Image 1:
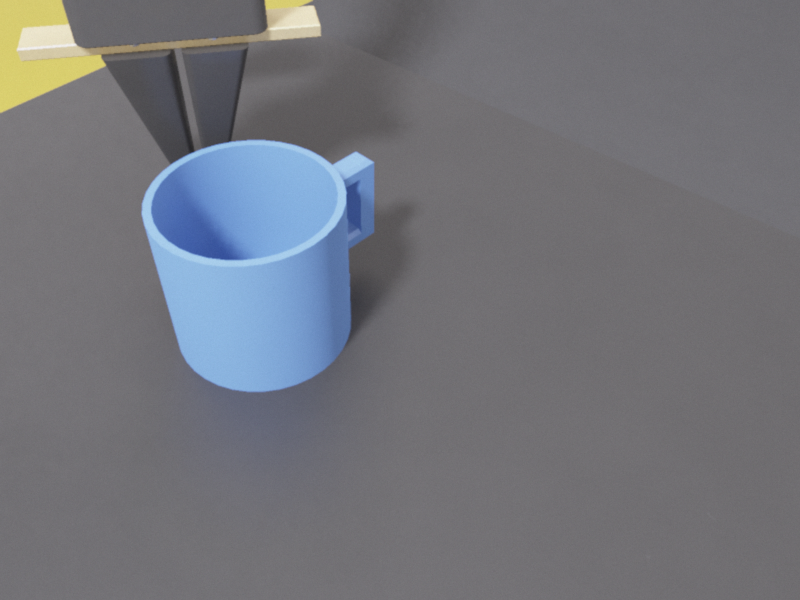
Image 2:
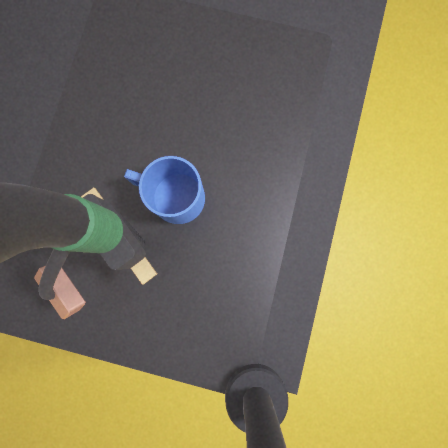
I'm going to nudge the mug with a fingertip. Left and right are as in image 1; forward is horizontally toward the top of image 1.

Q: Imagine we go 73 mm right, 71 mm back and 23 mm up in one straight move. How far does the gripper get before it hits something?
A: About 42 mm
